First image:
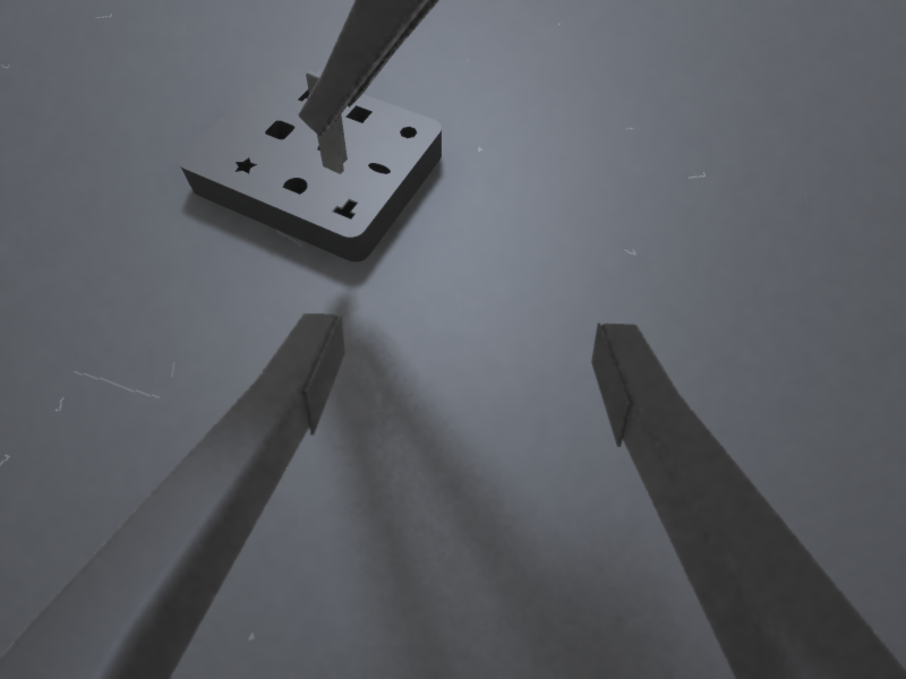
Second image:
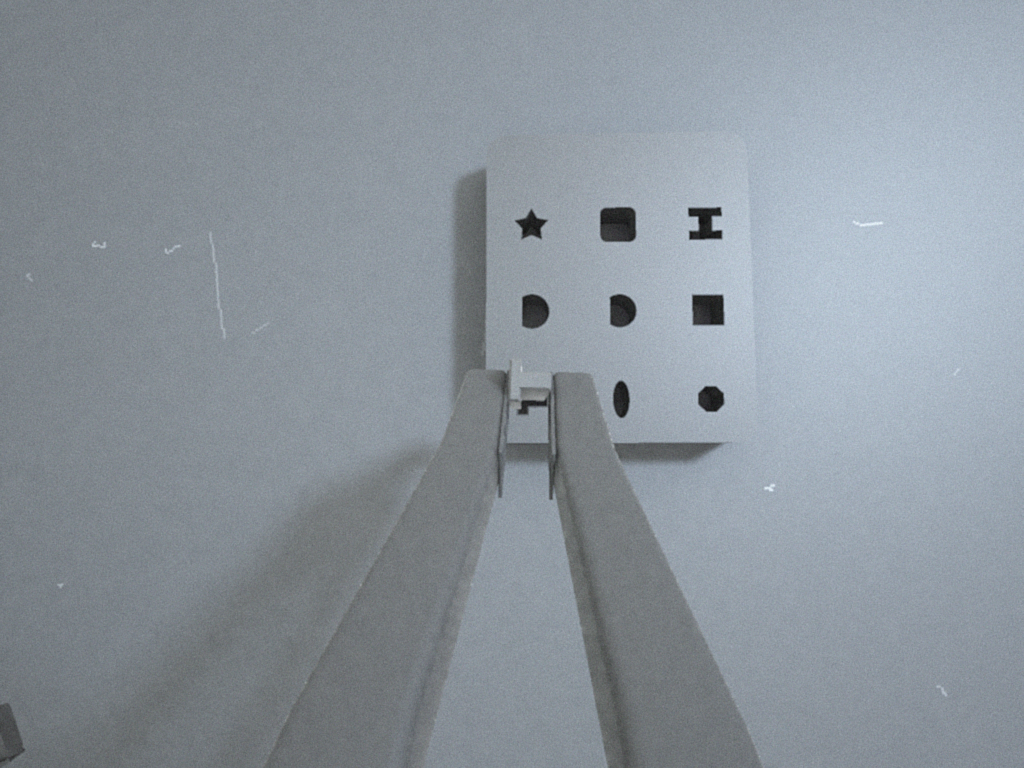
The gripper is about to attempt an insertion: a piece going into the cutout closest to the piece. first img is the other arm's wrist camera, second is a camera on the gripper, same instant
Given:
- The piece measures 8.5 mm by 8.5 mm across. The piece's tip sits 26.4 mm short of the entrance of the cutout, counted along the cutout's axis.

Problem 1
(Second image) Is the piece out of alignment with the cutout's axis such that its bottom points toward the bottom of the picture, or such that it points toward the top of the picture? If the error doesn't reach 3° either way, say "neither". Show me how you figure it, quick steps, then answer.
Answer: Bottom at (528, 393)
30 mm back along its center line: (529, 385)
If it were straight, that would be at (527, 380)
The difference has a component of 4.9 px toward the bottom of the picture
At about 4.52 px/mm, that's 4.9 / 4.52 = 1.1 mm
Its rear end leans asin(1.1 / 30) = 2° that way, so its bottom points toward the top of the picture
=> neither

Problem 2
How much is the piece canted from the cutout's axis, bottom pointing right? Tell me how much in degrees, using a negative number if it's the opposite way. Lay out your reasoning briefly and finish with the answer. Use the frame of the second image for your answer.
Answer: Bottom at (528, 393)
30 mm back along its center line: (529, 385)
If it were straight, that would be at (527, 380)
The difference has a component of 1.8 px right
At about 4.55 px/mm, that's 1.8 / 4.55 = 0.4 mm
Its rear end leans asin(0.4 / 30) = 1° that way, so its bottom points left
=> -1

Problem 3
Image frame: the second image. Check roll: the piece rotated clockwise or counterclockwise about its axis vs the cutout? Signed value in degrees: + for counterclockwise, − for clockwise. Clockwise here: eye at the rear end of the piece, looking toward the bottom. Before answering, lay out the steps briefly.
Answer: Across its bottom, its midline runs from (514, 392) to (542, 393)
Matched to the cutout, that would run from (514, 393) to (542, 393)
So it's rolled about 2° clockwise
=> -2

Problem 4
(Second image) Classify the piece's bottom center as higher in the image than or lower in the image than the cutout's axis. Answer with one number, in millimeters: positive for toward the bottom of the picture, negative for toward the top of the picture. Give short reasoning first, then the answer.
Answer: Bottom at (528, 393), cutout at (532, 399)
Gap along the axis ≈ 26.4 mm
Pushed straight in, it lands at (528, 401)
Its miss has a component of 1.9 px toward the bottom of the picture
Scale that way ≈ 3.21 px/mm
Offset = 1.9 / 3.21 = 0.6 mm
=> 0.6
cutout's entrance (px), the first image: (347, 207)
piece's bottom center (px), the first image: (337, 164)
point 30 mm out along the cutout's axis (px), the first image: (336, 155)
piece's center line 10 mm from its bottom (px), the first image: (334, 145)
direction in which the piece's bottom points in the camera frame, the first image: [-0.05, 0.50, 0.87]
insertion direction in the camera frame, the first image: [-0.01, 0.50, 0.86]
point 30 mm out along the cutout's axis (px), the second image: (532, 389)
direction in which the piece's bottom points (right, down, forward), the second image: [0.01, 0.06, 1.00]
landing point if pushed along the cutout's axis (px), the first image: (347, 210)

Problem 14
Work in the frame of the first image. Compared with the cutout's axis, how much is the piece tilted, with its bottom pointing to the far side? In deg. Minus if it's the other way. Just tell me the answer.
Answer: 1
